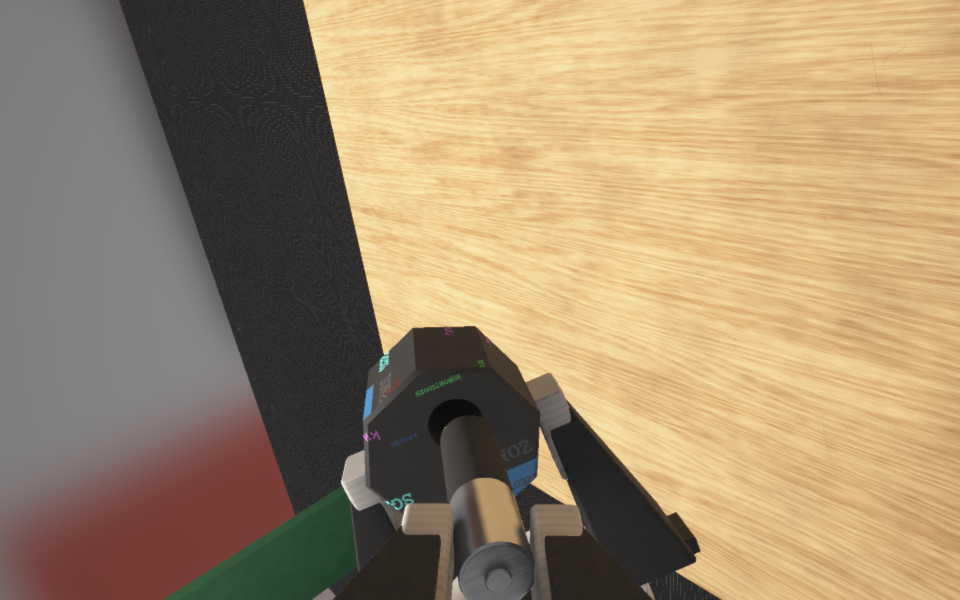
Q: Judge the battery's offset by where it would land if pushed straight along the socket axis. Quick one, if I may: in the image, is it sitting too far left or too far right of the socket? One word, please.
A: right
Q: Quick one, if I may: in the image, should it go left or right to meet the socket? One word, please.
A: left
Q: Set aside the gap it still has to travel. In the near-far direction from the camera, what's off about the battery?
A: It's too far from the camera.
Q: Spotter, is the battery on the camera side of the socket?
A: No
